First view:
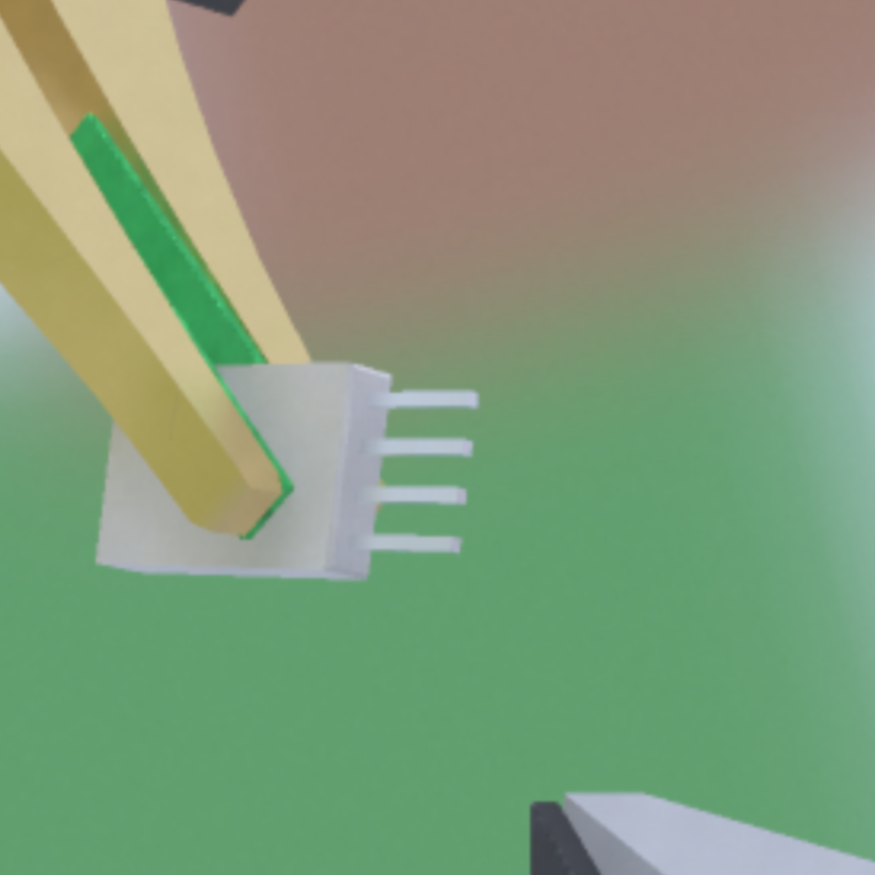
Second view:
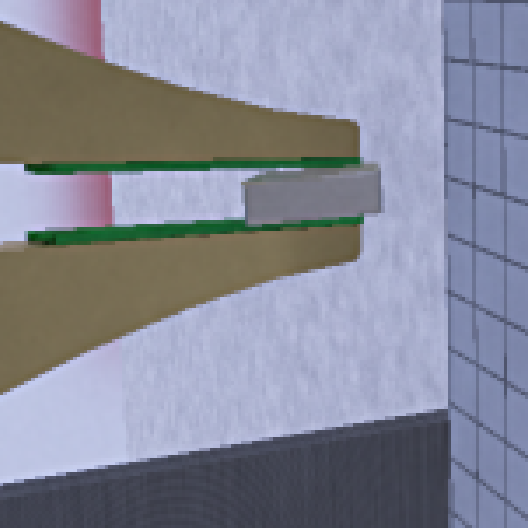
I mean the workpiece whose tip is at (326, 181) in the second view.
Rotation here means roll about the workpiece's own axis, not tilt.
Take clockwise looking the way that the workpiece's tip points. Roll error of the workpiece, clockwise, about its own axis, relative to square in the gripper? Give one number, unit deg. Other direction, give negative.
-5
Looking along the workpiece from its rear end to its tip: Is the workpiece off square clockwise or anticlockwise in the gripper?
anticlockwise
